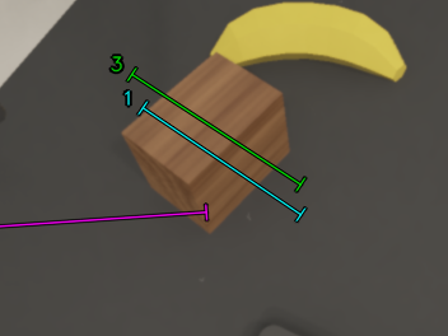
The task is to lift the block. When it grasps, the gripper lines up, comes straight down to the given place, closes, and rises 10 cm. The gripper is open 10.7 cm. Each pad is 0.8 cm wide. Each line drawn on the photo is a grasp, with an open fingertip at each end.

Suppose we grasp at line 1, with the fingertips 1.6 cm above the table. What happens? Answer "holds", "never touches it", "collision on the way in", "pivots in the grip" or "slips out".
holds
